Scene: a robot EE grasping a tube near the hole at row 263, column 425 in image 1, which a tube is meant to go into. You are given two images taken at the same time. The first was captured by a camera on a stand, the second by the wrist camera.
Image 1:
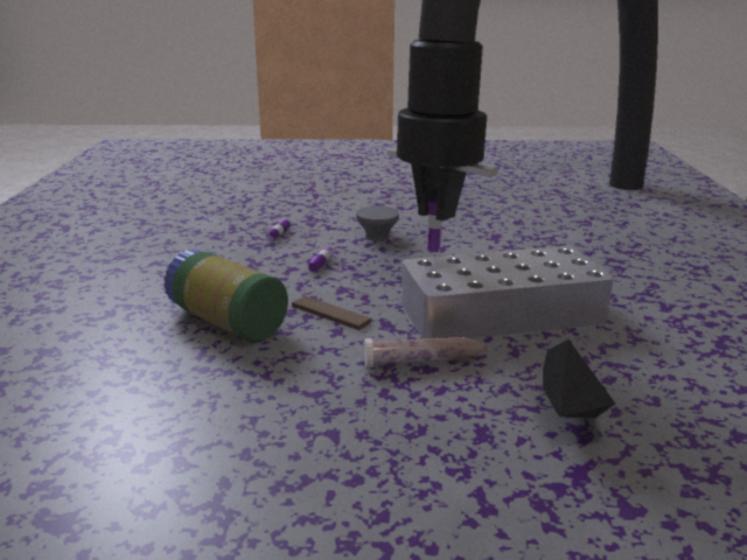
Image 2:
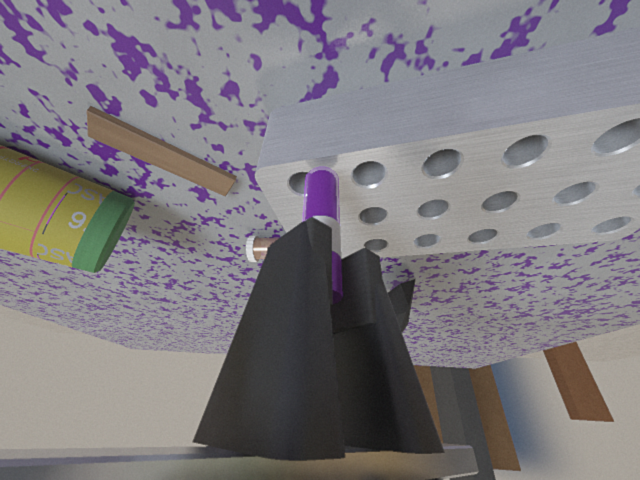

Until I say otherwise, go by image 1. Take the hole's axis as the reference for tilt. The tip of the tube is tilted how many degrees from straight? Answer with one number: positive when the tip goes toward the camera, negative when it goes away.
+2°
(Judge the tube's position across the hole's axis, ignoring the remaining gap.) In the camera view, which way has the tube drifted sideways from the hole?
To the right
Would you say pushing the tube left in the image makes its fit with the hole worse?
No
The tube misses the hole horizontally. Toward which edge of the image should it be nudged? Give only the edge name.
left
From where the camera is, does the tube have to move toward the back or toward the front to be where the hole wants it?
front
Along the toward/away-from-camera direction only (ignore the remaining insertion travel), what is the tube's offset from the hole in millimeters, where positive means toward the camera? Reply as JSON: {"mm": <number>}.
{"mm": -10.9}
